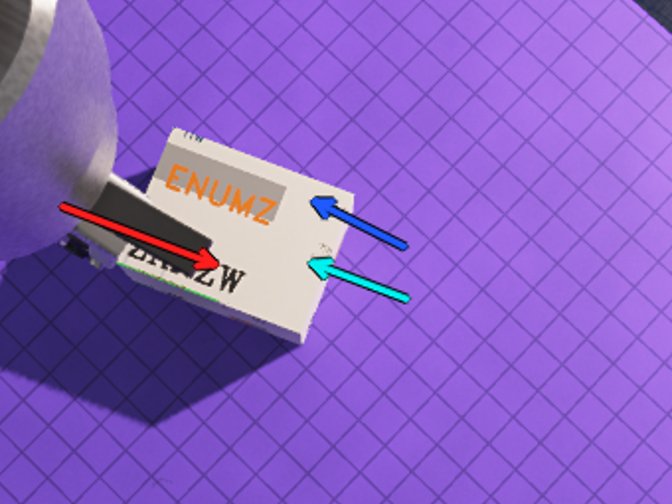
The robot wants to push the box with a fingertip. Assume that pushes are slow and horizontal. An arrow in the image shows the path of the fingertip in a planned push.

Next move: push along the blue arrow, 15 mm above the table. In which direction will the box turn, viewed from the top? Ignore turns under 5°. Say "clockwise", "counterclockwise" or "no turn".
counterclockwise
